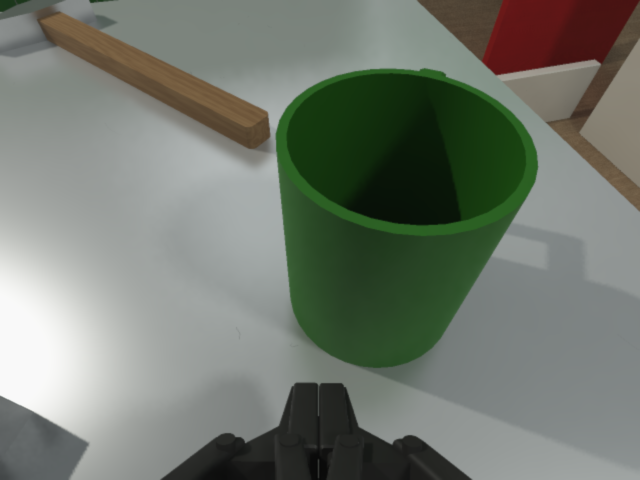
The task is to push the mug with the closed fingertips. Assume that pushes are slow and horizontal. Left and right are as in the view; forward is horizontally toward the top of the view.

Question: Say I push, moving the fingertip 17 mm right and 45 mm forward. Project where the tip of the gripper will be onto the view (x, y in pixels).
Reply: (363, 292)

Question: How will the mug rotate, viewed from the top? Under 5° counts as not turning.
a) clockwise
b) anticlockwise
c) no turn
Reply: c
